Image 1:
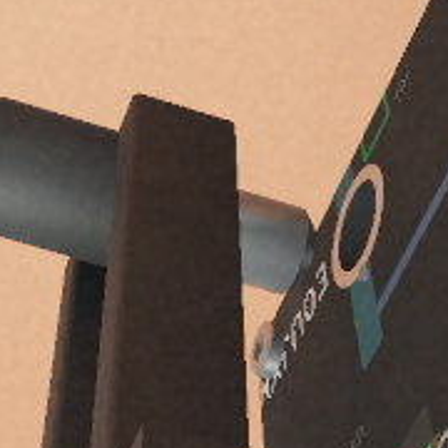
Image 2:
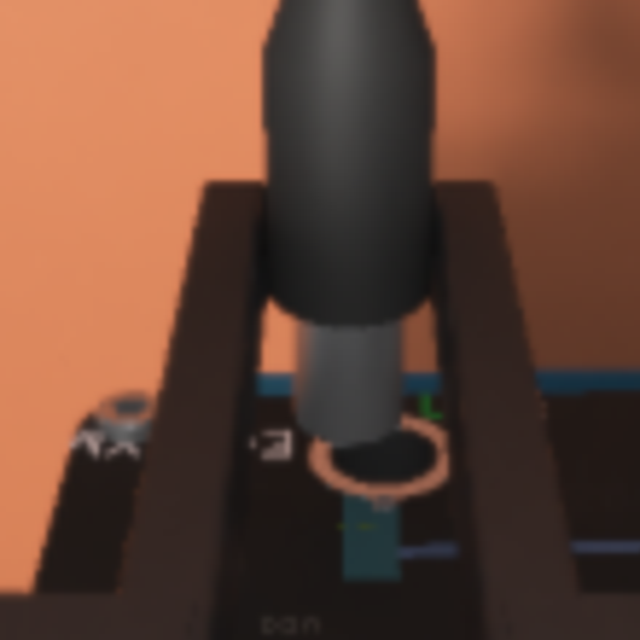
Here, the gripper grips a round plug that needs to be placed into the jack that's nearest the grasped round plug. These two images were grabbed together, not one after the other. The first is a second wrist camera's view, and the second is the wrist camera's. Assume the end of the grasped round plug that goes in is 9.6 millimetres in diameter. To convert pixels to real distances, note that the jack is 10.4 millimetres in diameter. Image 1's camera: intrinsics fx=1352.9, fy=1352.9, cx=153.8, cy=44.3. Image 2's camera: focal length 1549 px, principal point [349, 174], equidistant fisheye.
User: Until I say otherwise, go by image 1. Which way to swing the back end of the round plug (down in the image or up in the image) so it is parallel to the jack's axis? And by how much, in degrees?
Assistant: Down, 1°
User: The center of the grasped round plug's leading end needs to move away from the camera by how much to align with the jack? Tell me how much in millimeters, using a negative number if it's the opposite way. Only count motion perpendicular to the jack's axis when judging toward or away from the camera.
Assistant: +1
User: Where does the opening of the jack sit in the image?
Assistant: [357, 225]
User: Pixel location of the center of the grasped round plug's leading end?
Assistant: [303, 254]
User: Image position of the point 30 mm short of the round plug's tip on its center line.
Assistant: [35, 176]
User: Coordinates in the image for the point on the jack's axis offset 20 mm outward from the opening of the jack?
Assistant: [183, 176]
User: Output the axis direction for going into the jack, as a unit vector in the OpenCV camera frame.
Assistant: [0.95, 0.28, 0.14]
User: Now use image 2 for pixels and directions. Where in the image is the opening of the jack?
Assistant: [384, 454]
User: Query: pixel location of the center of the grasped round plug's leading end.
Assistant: [349, 427]
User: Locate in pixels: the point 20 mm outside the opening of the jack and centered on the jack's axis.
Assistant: [384, 263]
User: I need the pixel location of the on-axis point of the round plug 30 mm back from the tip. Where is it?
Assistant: [349, 113]
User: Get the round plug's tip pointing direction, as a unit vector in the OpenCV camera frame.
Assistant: [0.00, 0.92, 0.39]
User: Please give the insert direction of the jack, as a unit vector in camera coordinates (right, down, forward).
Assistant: [0.01, 0.92, 0.40]
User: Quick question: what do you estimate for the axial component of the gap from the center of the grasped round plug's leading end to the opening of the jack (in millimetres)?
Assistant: 5 mm
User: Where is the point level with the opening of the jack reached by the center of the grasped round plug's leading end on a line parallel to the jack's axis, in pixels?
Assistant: [349, 475]
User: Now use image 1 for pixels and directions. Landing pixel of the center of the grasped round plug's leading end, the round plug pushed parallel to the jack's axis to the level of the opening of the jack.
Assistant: [349, 267]
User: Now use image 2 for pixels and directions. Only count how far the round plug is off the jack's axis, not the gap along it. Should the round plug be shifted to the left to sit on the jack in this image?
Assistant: No
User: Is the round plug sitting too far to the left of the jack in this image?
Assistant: Yes
